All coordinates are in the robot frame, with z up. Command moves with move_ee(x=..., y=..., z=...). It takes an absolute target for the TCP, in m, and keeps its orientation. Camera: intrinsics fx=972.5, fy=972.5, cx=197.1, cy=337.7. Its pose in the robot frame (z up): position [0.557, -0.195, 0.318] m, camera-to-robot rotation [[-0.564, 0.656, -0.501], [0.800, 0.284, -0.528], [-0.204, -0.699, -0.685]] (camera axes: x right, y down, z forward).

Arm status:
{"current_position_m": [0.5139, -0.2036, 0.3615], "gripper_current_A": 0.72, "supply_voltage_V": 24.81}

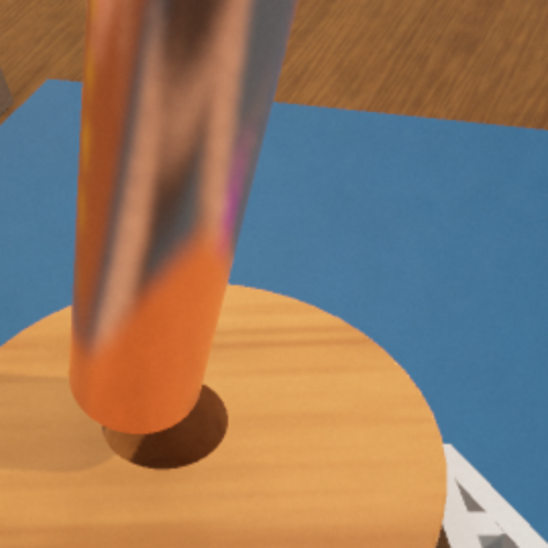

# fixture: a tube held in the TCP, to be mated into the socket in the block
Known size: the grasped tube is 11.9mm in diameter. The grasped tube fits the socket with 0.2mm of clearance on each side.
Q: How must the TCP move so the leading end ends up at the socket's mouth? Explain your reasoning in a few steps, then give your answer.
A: Now at [0.5139, -0.2036, 0.3615]
Move by [-0.0021, -0.0008, -0.0089]
x: 0.5139 - 0.0021 = 0.5118
y: -0.2036 - 0.0008 = -0.2044
z: 0.3615 - 0.0089 = 0.3526
So: move_ee(x=0.5118, y=-0.2044, z=0.3526)
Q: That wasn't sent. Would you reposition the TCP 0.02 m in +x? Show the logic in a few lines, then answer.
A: Now at [0.5139, -0.2036, 0.3615]
Move by [0.0200, 0.0000, 0.0000]
x: 0.5139 + 0.0200 = 0.5339
y: -0.2036 + 0.0000 = -0.2036
z: 0.3615 + 0.0000 = 0.3615
So: move_ee(x=0.5339, y=-0.2036, z=0.3615)
